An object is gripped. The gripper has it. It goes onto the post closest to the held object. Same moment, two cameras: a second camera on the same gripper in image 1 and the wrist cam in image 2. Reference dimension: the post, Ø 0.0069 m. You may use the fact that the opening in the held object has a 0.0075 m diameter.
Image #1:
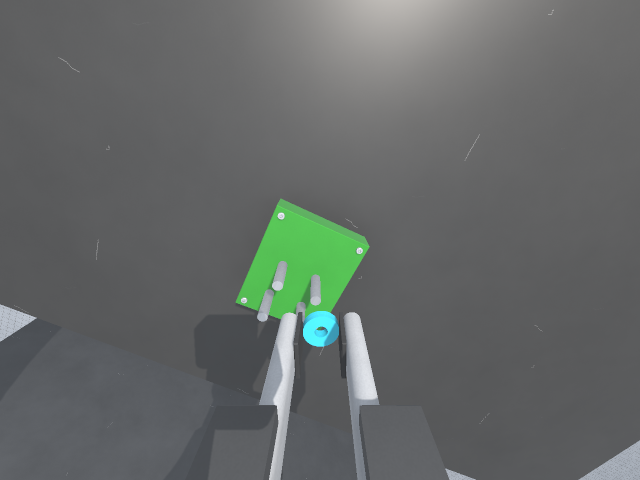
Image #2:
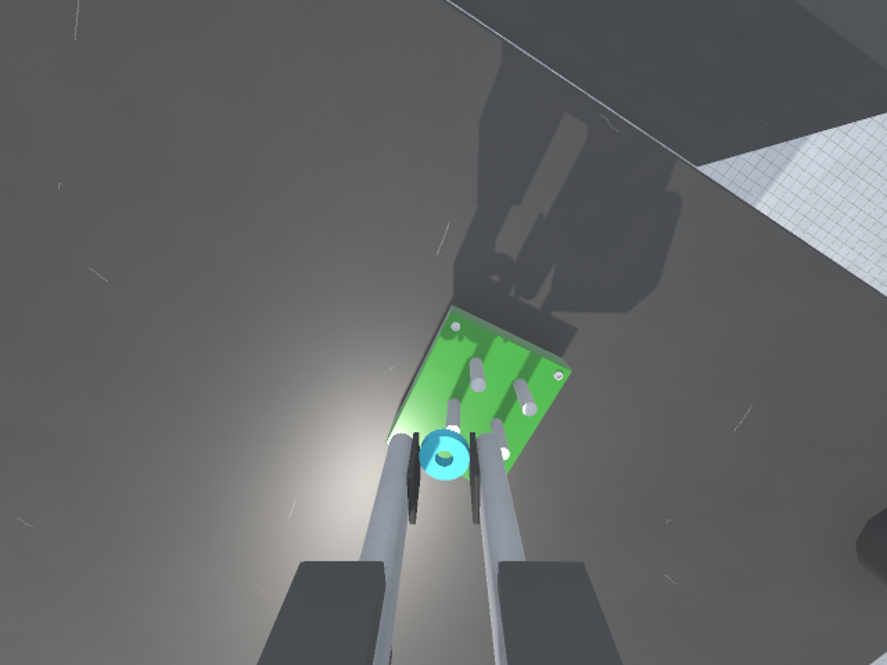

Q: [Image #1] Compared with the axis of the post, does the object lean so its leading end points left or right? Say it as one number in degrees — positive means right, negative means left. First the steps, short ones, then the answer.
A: Leading end at (320, 325)
10 mm back along its center line: (321, 337)
If it were straight, that would be at (320, 337)
The difference has a component of 0.7 px right
At about 1.84 px/mm, that's 0.7 / 1.84 = 0.4 mm
Its back end leans asin(0.4 / 10) = 2° that way, so its leading end points left
=> -2
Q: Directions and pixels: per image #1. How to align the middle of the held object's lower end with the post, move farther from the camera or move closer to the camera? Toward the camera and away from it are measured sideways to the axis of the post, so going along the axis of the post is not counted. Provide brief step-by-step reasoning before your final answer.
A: Image #1: leading end at (320, 325), post at (315, 300)
Image #2: leading end at (445, 450), post at (452, 431)
Let g be the gap along the axis, d the offset away from image #1's camera, and s the offset to the right in image #1
s ≈ 2.7 mm
In image #1 it looks 13.8 mm out along the axis: 0.57 g + 0.82 d - 0.01 s = 13.8
In image #2 it looks 7.8 mm out along the axis: 0.51 g - 0.86 d + 0.03 s = 7.8
Solving: g = 20.1 mm, d = 2.9 mm
=> closer
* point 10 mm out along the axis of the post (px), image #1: (315, 310)
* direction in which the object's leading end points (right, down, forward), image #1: [-0.06, -0.35, 0.93]
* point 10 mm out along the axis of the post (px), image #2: (452, 443)
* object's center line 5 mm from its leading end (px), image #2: (444, 457)
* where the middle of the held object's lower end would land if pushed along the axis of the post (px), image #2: (446, 425)
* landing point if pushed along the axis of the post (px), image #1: (319, 304)
